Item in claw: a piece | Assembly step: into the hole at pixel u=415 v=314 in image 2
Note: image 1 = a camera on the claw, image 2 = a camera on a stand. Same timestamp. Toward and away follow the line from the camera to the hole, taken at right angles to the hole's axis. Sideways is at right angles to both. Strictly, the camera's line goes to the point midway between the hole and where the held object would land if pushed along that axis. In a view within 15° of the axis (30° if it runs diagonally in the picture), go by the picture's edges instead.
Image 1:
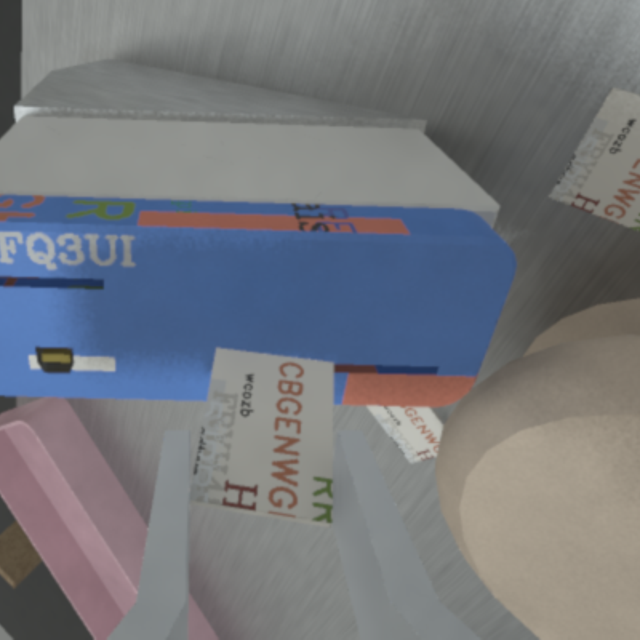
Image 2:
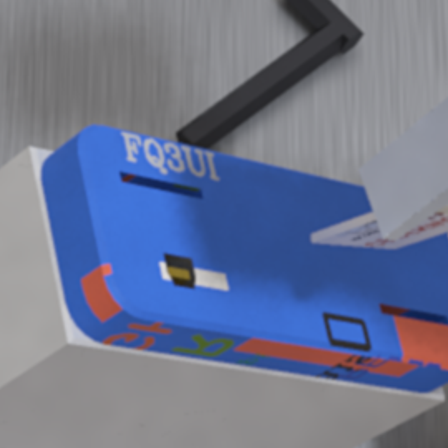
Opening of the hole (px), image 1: (384, 369)
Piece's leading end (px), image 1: (273, 357)
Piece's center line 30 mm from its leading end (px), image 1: (260, 501)
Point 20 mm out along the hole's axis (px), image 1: (412, 437)
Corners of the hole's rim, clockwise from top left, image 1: (332, 363), (439, 366), (436, 375), (331, 372)
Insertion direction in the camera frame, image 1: [0.01, -0.50, 0.86]
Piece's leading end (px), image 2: (352, 241)
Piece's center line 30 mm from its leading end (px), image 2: (439, 212)
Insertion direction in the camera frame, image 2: [-0.58, 0.40, 0.71]
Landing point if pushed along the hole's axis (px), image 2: (324, 259)
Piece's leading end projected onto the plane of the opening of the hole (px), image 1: (269, 329)
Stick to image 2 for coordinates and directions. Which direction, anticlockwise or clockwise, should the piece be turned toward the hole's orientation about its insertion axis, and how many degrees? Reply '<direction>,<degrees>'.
clockwise,2
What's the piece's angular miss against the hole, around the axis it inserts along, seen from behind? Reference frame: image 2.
2 degrees counterclockwise
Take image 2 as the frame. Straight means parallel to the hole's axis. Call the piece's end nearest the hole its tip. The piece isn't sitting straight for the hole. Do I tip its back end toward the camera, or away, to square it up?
Away
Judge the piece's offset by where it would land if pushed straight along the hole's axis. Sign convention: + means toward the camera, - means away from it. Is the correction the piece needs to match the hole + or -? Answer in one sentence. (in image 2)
The correction is -.
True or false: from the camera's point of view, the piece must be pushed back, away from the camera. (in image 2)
True
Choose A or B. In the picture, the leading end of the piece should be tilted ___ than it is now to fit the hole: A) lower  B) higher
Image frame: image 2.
A
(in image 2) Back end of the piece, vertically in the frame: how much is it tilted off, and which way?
9°, down
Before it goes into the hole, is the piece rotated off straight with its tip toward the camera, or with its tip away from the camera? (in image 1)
It's rotated with its tip toward the camera.
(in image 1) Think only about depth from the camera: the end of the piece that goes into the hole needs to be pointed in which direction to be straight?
Away from the camera
